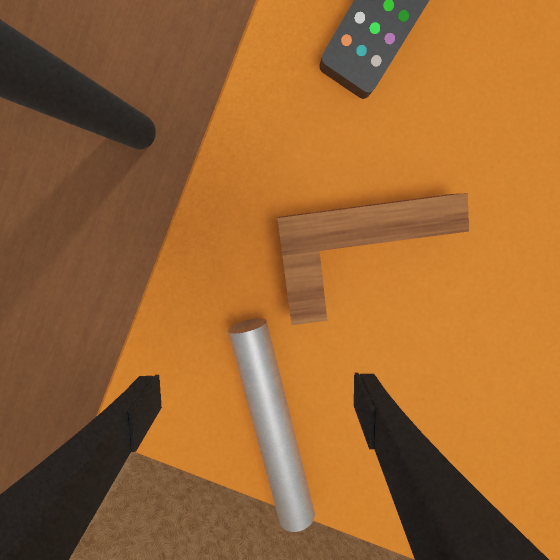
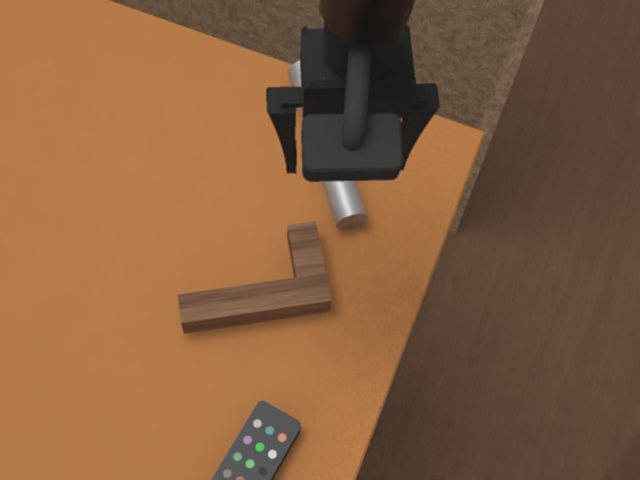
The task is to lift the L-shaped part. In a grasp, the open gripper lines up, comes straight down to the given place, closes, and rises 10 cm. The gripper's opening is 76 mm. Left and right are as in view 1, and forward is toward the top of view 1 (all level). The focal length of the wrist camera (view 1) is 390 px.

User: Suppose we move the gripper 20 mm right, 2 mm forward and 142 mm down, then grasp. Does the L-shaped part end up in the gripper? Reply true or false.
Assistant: true

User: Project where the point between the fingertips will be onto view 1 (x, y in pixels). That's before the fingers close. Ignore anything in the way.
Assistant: [294, 299]

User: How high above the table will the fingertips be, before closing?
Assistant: 19 mm

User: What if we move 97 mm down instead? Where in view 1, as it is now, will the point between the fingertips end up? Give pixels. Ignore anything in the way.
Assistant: [266, 319]

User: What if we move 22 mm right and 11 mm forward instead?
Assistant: [313, 363]

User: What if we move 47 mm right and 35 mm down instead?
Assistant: [358, 355]

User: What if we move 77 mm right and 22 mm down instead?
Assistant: [431, 367]

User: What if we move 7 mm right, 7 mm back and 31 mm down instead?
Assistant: [275, 372]

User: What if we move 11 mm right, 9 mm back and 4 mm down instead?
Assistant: [284, 406]

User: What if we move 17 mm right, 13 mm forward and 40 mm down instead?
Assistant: [297, 326]

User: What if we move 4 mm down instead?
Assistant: [257, 385]
